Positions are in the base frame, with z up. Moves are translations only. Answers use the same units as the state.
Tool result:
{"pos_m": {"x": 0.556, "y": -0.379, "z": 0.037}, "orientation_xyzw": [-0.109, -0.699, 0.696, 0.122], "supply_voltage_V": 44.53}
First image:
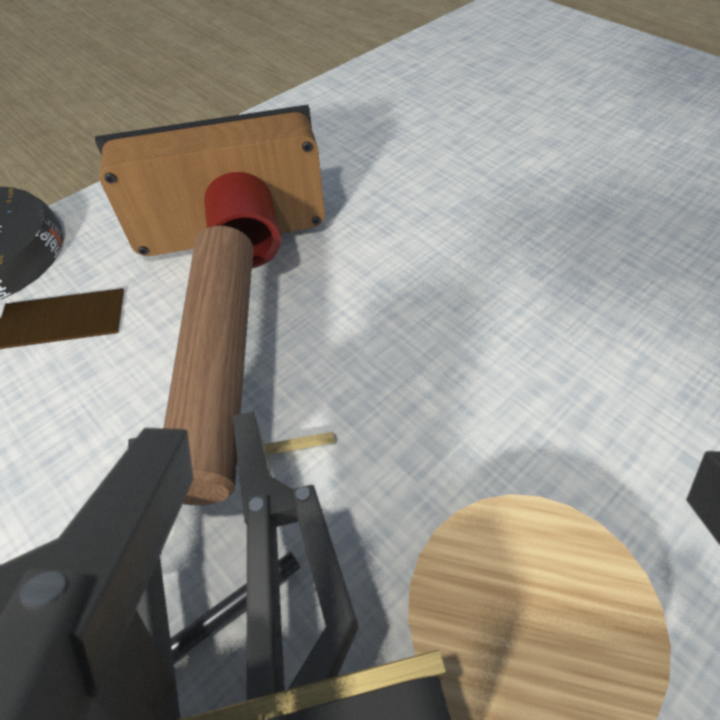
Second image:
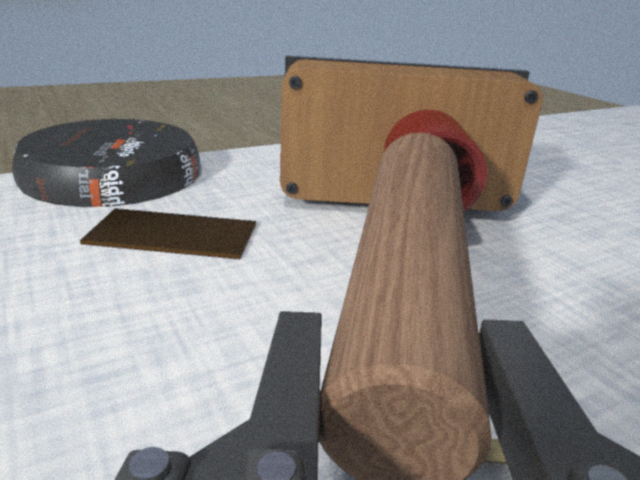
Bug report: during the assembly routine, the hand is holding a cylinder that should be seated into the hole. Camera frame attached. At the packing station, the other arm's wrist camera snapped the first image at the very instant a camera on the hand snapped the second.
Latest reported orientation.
[-0.109, -0.699, 0.696, 0.122]
